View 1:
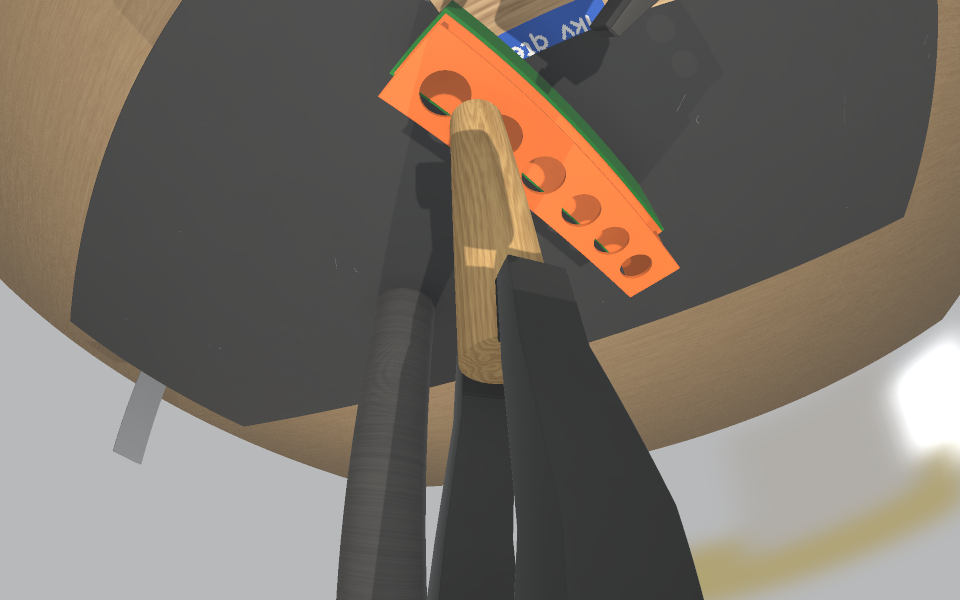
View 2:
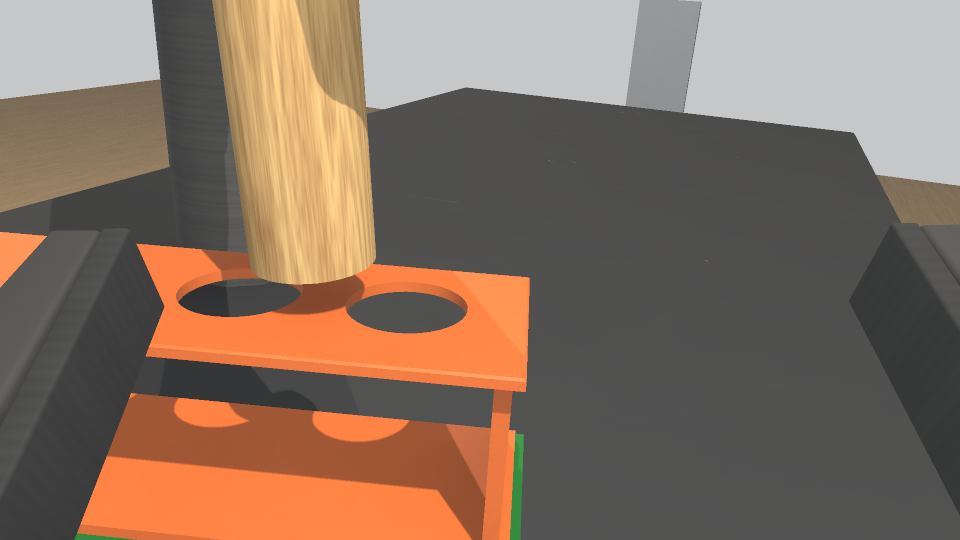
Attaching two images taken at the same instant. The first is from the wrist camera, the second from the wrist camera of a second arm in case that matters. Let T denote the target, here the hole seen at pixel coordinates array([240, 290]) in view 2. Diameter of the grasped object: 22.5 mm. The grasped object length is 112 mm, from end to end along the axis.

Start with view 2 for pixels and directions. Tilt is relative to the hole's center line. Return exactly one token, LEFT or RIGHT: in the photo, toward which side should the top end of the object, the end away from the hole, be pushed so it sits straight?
RIGHT

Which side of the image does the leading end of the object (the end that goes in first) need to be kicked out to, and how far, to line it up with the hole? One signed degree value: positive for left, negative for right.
4°

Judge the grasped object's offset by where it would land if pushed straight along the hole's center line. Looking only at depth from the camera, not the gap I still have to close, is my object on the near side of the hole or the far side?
It's on the near side.

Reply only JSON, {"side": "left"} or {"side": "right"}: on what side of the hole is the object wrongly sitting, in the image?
{"side": "right"}

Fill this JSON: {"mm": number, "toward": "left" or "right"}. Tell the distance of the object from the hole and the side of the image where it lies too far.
{"mm": 13.4, "toward": "right"}
